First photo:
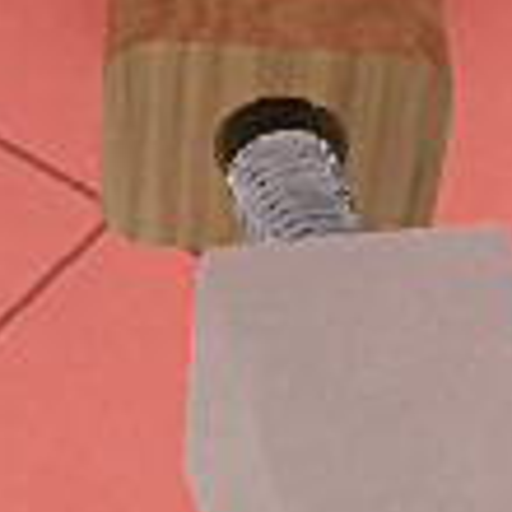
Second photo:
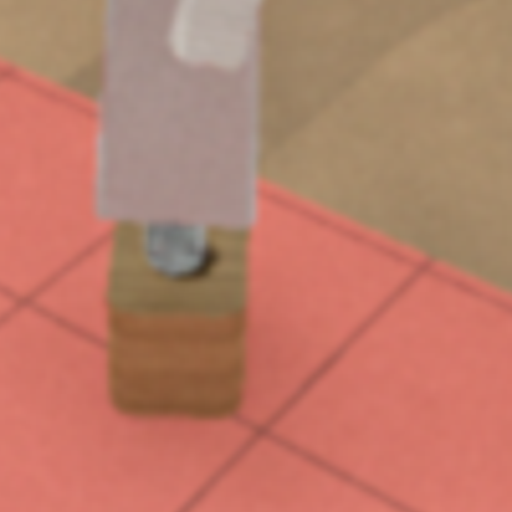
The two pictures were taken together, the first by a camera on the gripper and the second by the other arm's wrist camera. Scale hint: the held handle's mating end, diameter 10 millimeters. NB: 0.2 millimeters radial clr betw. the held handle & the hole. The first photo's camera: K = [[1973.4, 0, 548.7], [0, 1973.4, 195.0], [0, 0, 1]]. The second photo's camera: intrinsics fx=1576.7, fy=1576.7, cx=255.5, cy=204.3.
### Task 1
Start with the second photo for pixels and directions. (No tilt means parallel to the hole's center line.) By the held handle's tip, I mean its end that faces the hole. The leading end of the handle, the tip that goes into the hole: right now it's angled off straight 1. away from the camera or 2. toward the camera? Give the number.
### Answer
1

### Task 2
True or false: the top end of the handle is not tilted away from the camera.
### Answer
True

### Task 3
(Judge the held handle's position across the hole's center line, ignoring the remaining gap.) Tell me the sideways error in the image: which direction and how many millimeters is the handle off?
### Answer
Left, 2 mm
